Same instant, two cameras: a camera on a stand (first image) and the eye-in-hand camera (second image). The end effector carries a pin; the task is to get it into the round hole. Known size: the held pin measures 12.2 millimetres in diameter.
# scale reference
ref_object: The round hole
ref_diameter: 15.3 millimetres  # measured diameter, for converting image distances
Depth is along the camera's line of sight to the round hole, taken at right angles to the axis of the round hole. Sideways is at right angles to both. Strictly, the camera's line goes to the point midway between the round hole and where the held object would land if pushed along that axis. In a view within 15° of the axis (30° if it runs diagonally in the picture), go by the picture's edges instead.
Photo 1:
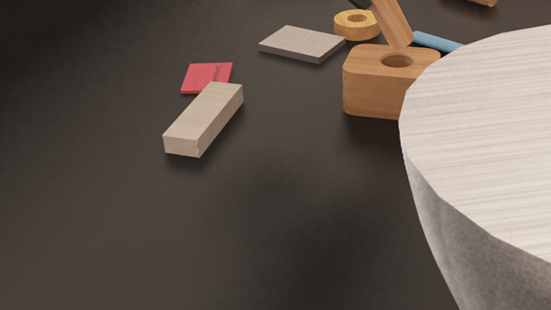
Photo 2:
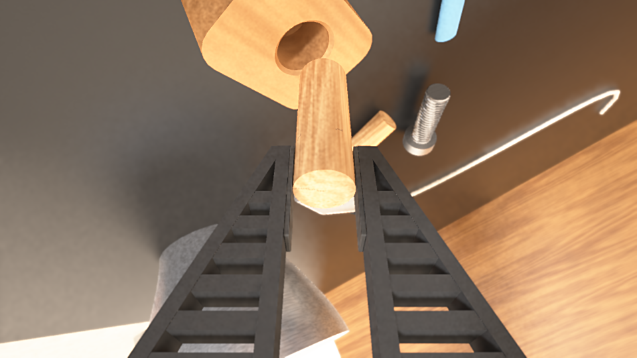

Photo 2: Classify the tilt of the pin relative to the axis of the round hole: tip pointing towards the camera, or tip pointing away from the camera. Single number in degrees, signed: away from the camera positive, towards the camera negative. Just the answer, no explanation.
+20

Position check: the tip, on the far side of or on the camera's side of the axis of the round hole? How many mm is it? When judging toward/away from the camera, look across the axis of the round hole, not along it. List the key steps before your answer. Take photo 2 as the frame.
Photo 2: tip at (322, 79), round hole at (305, 49)
Photo 1: tip at (402, 41), round hole at (397, 59)
Let g be the gap along the axis, d the offset away from photo 2's camera, and s the offset to the right in photo 2
s ≈ 0.0 mm
In photo 2 it looks 8.6 mm out along the axis: 0.71 g + 0.71 d = 8.6
In photo 1 it looks 8.6 mm out along the axis: 0.9 g - 0.18 d + 0.39 s = 8.6
Solving: g = 10.0 mm, d = 2.1 mm
Answer: Far side, 2.1 mm

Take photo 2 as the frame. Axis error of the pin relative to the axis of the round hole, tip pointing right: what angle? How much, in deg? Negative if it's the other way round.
+17
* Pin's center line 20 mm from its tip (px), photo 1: (384, 7)
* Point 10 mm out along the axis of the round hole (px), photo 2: (320, 74)
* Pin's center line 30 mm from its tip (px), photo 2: (323, 163)
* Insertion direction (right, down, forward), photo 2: [-0.40, -0.81, 0.42]
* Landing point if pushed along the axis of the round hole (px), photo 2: (308, 54)
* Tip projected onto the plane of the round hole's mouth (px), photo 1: (401, 60)

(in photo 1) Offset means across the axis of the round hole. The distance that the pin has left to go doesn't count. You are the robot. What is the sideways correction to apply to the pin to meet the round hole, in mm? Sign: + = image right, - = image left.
-1.9 mm

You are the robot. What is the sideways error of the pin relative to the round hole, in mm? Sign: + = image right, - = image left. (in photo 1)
+1.9 mm

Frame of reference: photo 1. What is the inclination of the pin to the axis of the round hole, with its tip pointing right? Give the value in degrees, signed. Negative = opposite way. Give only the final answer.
+25

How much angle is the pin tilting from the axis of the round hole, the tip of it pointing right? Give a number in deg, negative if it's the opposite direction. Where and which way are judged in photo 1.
+25

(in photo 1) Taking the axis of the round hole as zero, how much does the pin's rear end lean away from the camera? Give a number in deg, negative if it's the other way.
-7

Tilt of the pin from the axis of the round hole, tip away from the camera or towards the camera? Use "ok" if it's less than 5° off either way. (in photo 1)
Away
